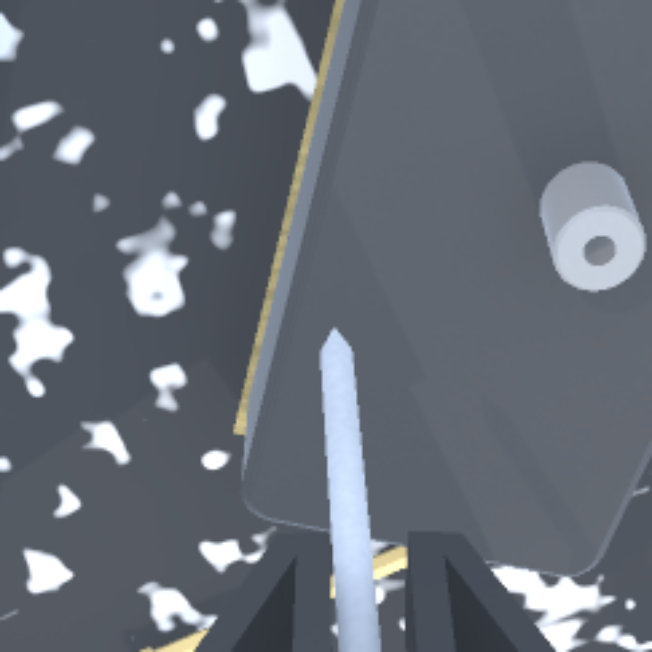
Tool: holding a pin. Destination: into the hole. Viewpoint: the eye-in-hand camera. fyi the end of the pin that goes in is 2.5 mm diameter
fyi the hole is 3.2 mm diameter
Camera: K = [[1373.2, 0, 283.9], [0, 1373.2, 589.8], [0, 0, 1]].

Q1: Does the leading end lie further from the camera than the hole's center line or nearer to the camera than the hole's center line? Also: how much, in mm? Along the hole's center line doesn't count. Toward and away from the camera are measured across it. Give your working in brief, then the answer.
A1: Leading end at (334, 330), hole at (599, 250)
Gap along the axis ≈ 25.9 mm
Pushed straight in, it lands at (334, 196)
Its miss has a component of 110.4 px nearer to the camera
Scale that way ≈ 9.63 px/mm
Offset = 110.4 / 9.63 = 11.5 mm
Final answer: nearer, 11.5 mm
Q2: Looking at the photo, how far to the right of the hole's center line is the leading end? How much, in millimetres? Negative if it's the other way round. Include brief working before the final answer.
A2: Leading end at (334, 330), hole at (599, 250)
Gap along the axis ≈ 25.9 mm
Pushed straight in, it lands at (334, 196)
Its miss has a component of 252.3 px to the left
Scale that way ≈ 10.55 px/mm
Offset = 252.3 / 10.55 = 23.9 mm
Final answer: -23.9
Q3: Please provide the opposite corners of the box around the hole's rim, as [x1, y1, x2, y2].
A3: [583, 235, 616, 265]
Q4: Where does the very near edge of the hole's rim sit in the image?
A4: (598, 236)
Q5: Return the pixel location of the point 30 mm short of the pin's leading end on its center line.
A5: (353, 563)
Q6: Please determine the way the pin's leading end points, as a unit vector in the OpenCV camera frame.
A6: [-0.01, -0.64, 0.77]
